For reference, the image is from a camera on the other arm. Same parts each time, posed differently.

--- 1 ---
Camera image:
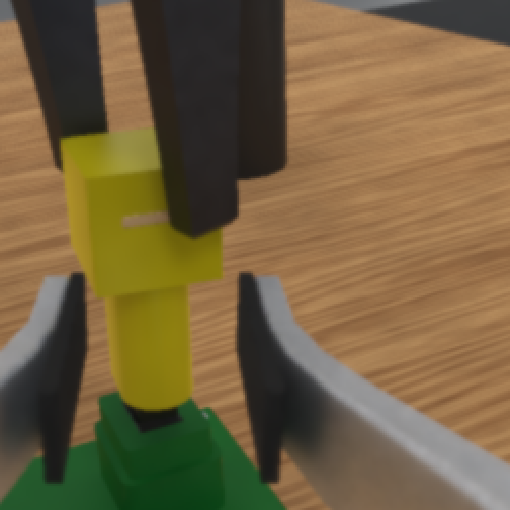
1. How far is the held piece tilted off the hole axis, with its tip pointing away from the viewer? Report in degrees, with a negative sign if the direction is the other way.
-3

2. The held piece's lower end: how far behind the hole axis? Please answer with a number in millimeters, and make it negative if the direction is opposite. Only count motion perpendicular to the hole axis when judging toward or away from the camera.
-6

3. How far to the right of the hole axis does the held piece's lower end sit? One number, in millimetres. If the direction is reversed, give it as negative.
0

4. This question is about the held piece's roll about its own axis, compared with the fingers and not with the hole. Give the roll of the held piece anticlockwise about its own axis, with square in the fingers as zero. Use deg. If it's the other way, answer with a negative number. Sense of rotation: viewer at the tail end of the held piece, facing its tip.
-20

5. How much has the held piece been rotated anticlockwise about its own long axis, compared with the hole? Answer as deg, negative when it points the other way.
-5

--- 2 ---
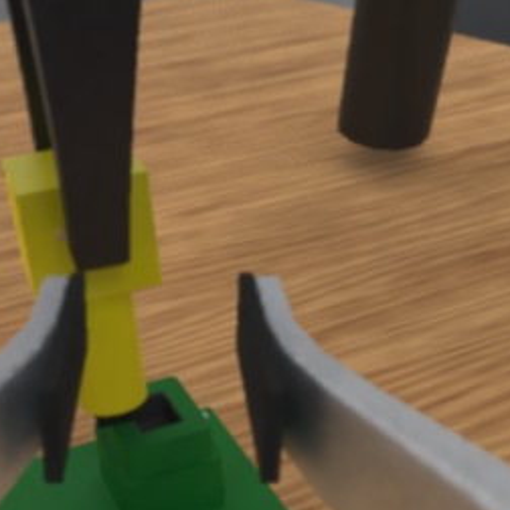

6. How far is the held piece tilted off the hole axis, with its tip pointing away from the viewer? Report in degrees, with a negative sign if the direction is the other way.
-4

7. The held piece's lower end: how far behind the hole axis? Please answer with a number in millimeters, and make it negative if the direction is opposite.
-1

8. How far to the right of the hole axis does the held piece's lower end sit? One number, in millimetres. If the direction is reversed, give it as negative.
-9

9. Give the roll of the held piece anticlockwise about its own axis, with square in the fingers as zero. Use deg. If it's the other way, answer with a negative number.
0

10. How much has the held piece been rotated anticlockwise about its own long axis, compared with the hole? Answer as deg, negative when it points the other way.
-5

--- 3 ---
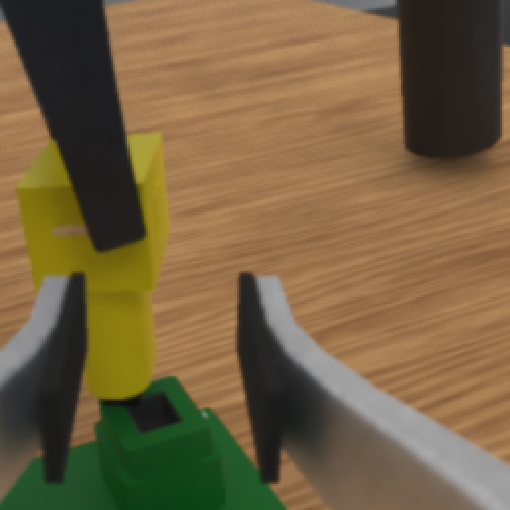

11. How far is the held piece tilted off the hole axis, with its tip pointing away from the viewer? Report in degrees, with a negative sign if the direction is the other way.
0

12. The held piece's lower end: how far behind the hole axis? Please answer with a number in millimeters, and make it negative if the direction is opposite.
+8

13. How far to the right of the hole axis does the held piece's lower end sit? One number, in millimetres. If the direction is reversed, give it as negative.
-6

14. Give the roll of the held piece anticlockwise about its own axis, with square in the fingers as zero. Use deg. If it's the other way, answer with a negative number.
-20

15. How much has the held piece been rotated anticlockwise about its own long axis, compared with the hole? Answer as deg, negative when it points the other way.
-27

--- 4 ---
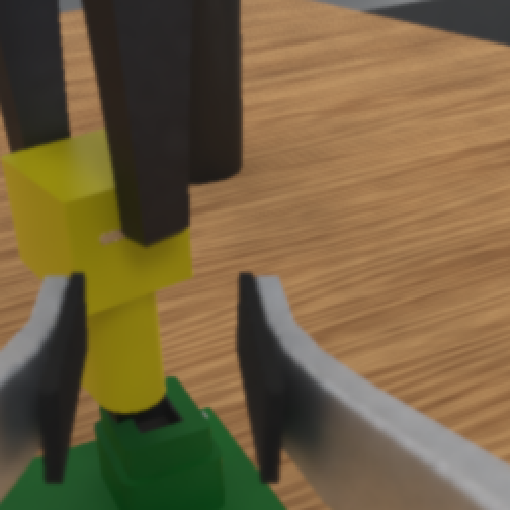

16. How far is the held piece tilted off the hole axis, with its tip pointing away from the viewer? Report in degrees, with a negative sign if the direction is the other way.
+2

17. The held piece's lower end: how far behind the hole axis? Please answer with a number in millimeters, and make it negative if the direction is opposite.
-2

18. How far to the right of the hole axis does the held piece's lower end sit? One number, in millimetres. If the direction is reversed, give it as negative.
-7

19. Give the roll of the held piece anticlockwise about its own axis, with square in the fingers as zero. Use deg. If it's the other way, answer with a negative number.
-7

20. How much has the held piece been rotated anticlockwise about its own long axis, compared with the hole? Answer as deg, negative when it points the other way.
+10
